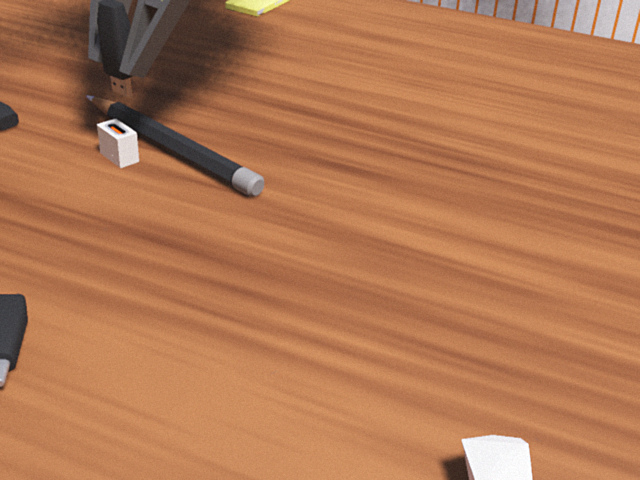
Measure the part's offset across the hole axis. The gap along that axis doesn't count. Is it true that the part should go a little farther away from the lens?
No
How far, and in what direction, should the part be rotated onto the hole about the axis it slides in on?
10 degrees clockwise
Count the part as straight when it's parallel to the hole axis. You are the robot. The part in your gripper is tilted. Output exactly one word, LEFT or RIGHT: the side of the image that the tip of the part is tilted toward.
RIGHT
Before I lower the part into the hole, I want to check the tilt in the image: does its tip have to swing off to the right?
No
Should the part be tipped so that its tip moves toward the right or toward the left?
Its tip should move toward the left.
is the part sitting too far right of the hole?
yes
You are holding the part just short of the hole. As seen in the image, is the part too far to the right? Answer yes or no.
Yes
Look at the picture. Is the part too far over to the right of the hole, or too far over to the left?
right
